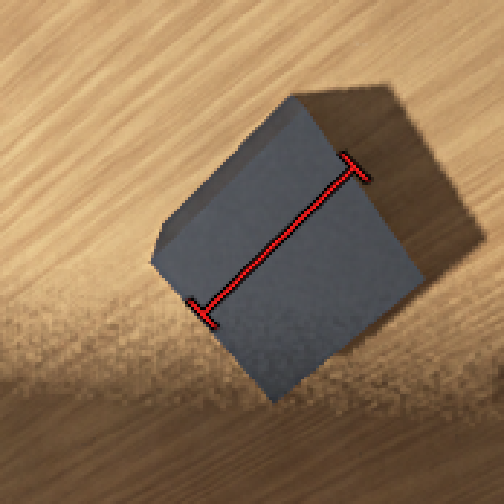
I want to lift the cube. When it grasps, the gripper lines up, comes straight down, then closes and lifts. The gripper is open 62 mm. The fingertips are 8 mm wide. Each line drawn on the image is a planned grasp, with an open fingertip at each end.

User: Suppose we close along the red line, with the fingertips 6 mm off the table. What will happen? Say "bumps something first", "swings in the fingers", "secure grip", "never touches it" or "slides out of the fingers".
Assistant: secure grip
